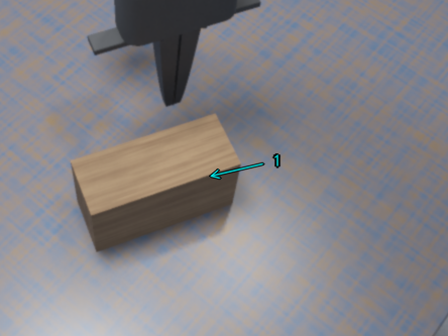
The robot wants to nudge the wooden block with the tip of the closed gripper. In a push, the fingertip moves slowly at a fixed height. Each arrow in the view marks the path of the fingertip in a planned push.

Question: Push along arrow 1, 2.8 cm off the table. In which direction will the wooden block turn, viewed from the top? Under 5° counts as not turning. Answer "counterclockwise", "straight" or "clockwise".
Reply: straight
